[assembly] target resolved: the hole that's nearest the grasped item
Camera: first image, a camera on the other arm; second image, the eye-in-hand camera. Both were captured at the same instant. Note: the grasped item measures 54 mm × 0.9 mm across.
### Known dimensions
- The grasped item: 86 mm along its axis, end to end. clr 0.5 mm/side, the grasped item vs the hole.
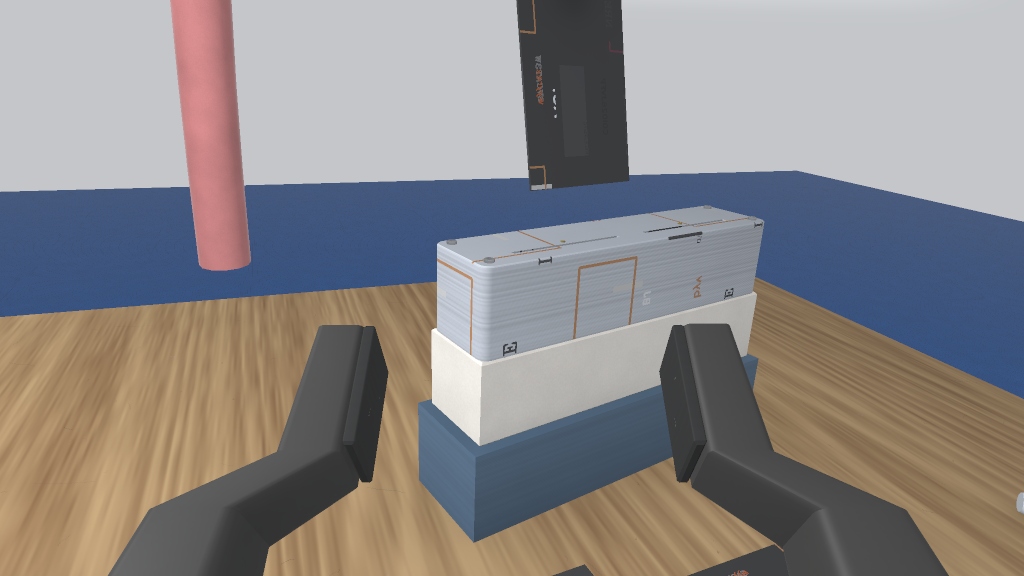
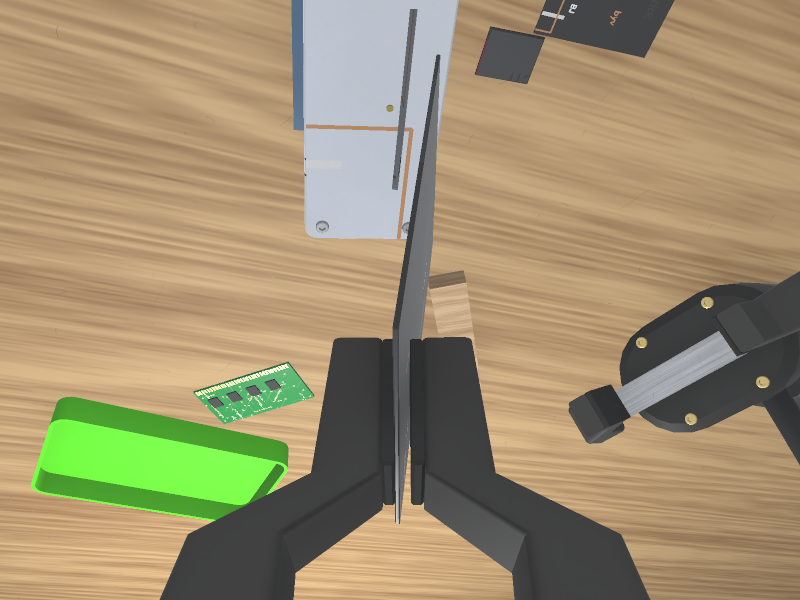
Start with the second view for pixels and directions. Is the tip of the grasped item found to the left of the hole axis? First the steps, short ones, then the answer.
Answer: Tip at (434, 157), hole at (403, 108)
Gap along the axis ≈ 24.8 mm
Pushed straight in, it lands at (423, 107)
Its miss has a component of 19.8 px to the right
Scale that way ≈ 3.61 px/mm
Offset = 19.8 / 3.61 = 5.5 mm
Final answer: no
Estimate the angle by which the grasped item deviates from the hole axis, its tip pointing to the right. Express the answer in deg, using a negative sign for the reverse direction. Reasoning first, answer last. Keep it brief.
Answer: Tip at (434, 157)
50 mm back along its center line: (416, 292)
If it were straight, that would be at (466, 296)
The difference has a component of 47.6 px to the left
At about 4.98 px/mm, that's 47.6 / 4.98 = 9.6 mm
Its tail end leans asin(9.6 / 50) = 11° that way, so its tip points to the right
Final answer: +11
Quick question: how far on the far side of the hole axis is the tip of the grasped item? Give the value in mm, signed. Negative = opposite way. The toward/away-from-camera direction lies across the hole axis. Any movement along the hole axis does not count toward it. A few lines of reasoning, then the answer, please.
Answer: The second view: tip at (434, 157), hole at (403, 108)
The first view: tip at (582, 185), hole at (568, 244)
Let g be the gap along the axis, d the offset away from the second view's camera, and s the offset to the right in the second view
s ≈ 5.5 mm
In the second view it looks 13.3 mm out along the axis: 0.5 g + 0.87 d - 0.02 s = 13.3
In the first view it looks 22.9 mm out along the axis: 0.96 g - 0.22 d - 0.14 s = 22.9
Solving: g = 24.9 mm, d = 1.1 mm
Final answer: +1.1
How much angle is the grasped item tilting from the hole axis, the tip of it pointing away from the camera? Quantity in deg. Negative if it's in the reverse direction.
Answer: +3
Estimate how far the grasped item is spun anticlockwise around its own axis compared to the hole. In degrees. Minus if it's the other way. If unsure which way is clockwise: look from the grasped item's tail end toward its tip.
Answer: +5
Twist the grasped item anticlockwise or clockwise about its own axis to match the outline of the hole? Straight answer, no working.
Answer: clockwise
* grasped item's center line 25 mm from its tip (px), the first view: (579, 119)
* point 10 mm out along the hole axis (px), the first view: (570, 220)
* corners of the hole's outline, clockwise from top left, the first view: (512, 252), (616, 235), (619, 236), (515, 253)
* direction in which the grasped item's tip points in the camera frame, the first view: [0.08, 0.98, 0.17]
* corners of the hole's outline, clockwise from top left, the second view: (409, 10), (417, 11), (398, 188), (391, 188)
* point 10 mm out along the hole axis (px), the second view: (406, 127)
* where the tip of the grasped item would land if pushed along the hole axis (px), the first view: (578, 247)
